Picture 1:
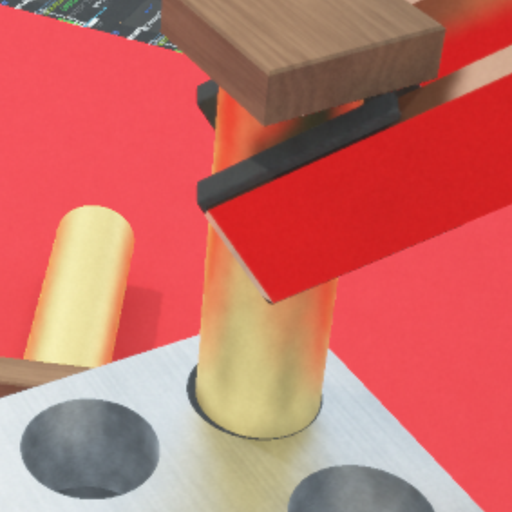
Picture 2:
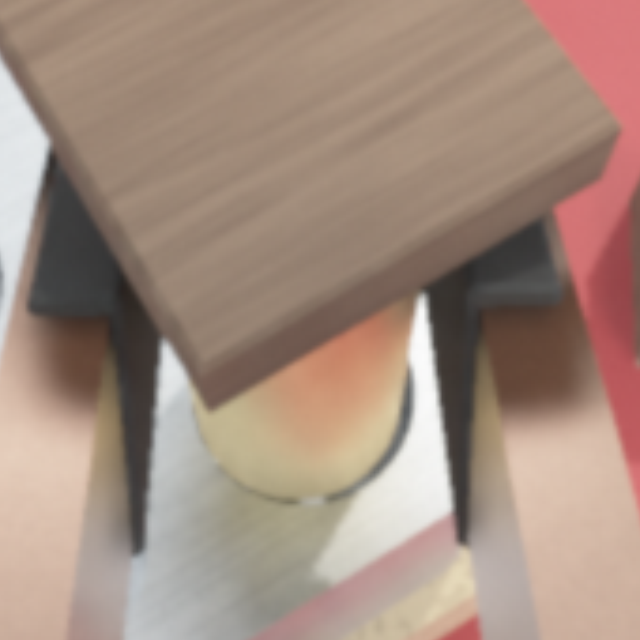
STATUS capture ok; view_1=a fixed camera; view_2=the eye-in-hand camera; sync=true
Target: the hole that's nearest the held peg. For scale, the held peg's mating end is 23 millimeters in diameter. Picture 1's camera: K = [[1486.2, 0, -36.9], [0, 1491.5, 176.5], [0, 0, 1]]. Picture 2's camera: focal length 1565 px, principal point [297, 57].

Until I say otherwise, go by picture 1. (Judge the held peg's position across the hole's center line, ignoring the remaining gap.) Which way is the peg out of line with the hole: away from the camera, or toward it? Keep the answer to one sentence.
It is out of line toward the camera.
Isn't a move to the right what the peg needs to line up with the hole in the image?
No
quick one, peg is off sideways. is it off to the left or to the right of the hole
to the right
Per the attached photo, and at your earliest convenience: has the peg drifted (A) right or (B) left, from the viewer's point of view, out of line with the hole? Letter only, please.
A
